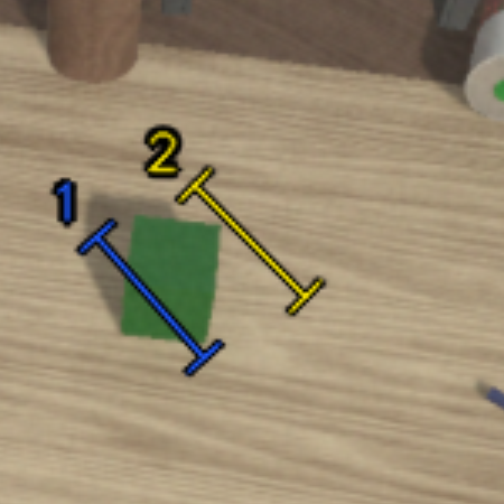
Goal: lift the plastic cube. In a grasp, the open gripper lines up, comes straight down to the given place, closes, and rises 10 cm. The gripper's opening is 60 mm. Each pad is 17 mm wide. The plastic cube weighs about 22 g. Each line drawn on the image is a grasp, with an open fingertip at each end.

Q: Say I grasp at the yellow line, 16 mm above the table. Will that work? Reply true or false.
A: false
